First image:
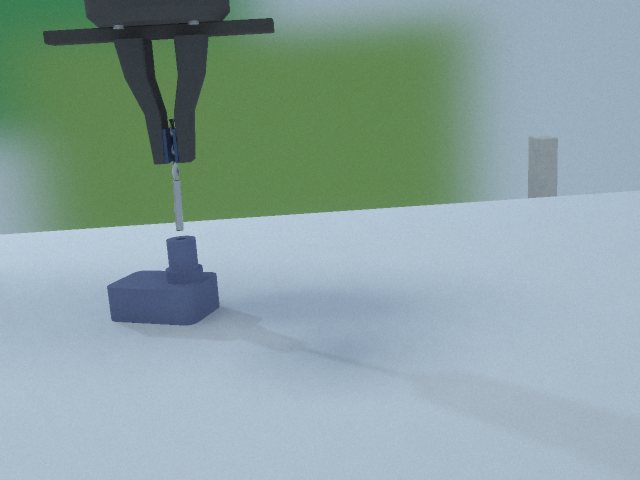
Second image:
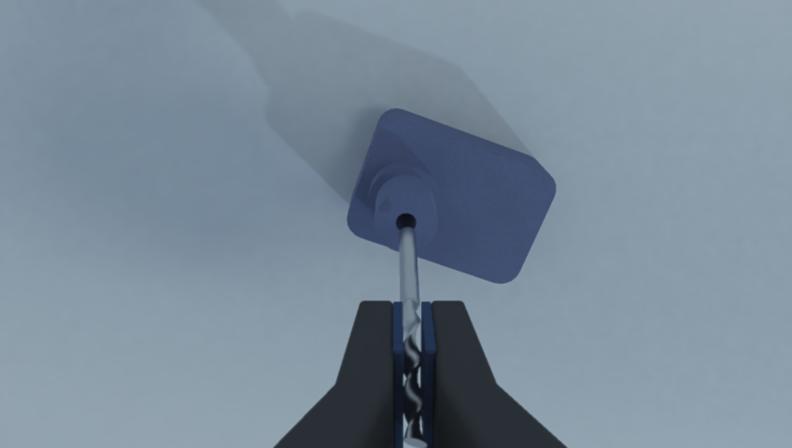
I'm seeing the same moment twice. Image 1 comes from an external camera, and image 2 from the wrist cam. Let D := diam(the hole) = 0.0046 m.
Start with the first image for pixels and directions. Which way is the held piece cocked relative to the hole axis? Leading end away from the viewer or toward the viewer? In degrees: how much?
toward, 13°
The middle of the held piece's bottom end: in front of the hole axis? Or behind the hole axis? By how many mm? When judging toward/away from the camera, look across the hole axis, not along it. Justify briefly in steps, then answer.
The first image: leading end at (179, 230), hole at (180, 238)
The second image: leading end at (407, 233), hole at (406, 222)
Let g be the gap along the axis, d the offset away from the first image's camera, and s the offset to the right in the first image
s ≈ 0.0 mm
In the first image it looks 4.0 mm out along the axis: 0.98 g + 0.2 d = 4.0
In the second image it looks 2.3 mm out along the axis: 0.32 g + 0.94 d + 0.12 s = 2.3
Solving: g = 3.8 mm, d = 1.1 mm
Final answer: behind, 1.1 mm
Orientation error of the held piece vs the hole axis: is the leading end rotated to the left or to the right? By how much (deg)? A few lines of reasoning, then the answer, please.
Leading end at (179, 230)
50 mm back along its center line: (172, 129)
If it were straight, that would be at (168, 128)
The difference has a component of 3.7 px to the right
At about 2.11 px/mm, that's 3.7 / 2.11 = 1.8 mm
Its back end leans asin(1.8 / 50) = 2° that way, so its leading end points to the left
Final answer: left, 2°
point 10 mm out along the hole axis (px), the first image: (178, 218)
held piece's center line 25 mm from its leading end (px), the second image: (410, 307)
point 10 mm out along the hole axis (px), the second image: (406, 238)
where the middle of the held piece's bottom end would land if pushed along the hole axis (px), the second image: (407, 227)
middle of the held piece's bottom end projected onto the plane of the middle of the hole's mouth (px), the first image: (180, 238)
